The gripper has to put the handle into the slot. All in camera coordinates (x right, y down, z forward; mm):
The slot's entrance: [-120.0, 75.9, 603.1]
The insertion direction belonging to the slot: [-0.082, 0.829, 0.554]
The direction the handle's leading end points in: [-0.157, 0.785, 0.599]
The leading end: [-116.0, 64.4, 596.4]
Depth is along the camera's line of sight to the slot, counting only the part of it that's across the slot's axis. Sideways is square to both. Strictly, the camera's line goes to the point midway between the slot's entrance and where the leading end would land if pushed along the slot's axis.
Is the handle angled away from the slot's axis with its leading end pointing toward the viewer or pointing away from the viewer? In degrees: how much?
away, 4°
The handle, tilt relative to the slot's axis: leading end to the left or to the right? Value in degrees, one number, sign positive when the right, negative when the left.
-4
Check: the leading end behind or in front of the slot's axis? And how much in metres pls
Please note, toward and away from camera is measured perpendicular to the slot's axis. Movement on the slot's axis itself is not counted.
0.000 m
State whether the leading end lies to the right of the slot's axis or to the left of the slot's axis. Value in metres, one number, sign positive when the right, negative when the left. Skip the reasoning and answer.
+0.003
